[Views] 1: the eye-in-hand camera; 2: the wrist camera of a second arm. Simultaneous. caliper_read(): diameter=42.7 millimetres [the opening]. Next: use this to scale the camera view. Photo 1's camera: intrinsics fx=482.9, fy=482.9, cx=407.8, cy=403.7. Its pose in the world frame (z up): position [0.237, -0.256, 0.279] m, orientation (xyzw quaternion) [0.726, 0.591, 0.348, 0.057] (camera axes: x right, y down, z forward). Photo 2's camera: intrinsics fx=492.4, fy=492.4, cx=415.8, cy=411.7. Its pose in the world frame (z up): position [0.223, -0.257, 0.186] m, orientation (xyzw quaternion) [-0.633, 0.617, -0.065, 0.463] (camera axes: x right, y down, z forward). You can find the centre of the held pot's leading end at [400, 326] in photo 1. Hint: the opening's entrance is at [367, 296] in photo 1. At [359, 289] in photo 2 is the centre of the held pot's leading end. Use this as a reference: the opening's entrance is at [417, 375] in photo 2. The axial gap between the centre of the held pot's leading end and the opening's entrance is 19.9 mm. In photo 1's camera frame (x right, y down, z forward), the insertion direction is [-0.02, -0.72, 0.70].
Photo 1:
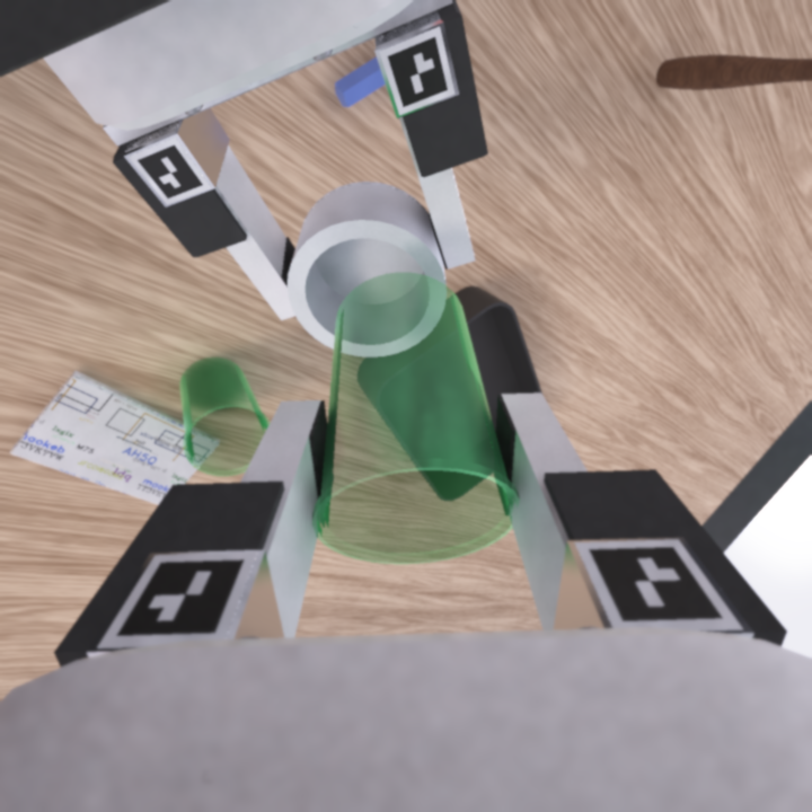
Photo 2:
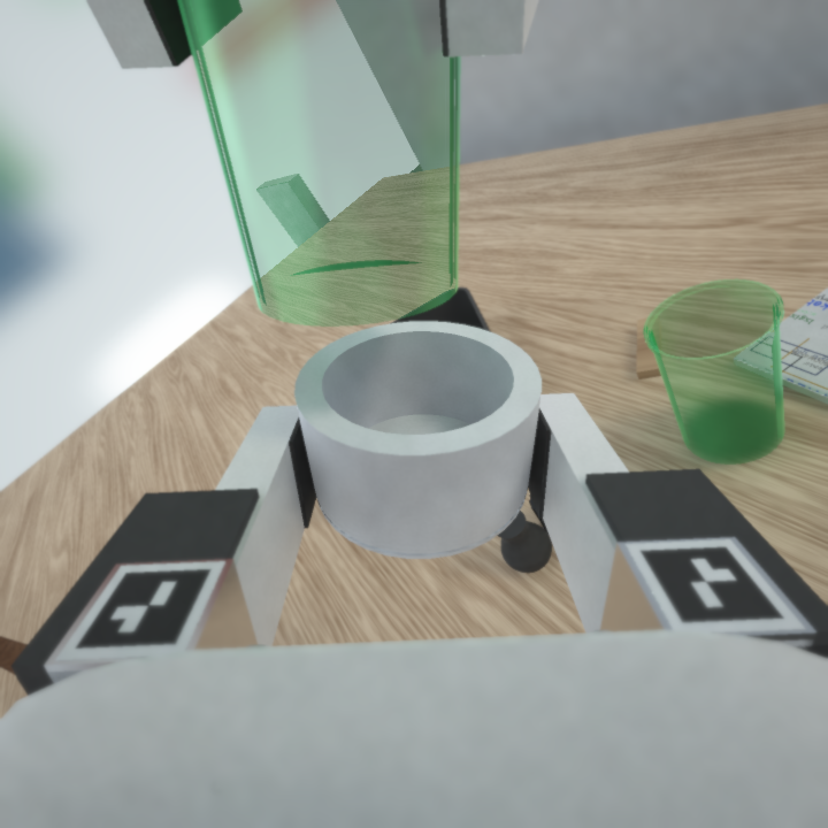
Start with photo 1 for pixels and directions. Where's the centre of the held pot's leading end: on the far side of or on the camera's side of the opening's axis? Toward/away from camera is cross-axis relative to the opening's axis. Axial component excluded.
Camera's side
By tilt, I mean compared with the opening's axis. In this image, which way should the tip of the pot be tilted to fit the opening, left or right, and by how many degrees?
Right, 3.1 degrees
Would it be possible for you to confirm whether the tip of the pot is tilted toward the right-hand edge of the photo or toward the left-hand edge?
It is tilted toward the left-hand edge.
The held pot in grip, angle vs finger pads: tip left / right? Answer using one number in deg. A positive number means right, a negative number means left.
-2.7
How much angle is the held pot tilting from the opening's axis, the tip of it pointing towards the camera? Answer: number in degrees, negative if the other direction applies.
+4.1
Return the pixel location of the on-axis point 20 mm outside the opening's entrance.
[365, 332]
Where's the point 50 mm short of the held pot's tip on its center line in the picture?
[412, 460]
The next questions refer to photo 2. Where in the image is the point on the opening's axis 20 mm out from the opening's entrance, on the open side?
[414, 290]
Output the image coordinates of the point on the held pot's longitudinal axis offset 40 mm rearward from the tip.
[329, 46]
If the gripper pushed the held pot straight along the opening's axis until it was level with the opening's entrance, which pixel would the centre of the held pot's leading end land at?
[367, 372]
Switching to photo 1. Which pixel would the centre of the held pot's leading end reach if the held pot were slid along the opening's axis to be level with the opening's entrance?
[400, 291]
